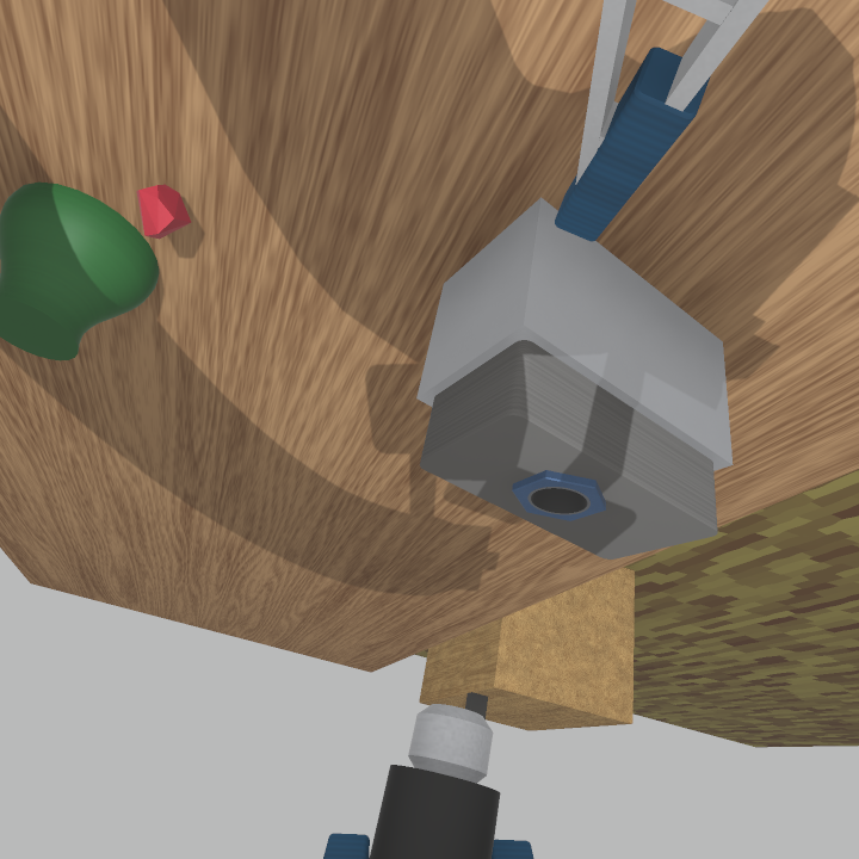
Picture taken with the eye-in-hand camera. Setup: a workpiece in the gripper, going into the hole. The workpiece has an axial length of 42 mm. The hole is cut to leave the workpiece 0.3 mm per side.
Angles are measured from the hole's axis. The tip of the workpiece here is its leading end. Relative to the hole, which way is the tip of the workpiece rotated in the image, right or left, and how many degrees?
Right, 2 degrees
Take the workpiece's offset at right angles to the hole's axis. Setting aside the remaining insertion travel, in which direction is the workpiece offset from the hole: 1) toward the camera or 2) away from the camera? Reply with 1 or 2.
1
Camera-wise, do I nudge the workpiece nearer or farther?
farther
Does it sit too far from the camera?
No.
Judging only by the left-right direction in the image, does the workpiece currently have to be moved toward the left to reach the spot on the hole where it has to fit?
No
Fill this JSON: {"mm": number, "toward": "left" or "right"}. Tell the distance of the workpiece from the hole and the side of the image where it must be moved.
{"mm": 20.8, "toward": "right"}
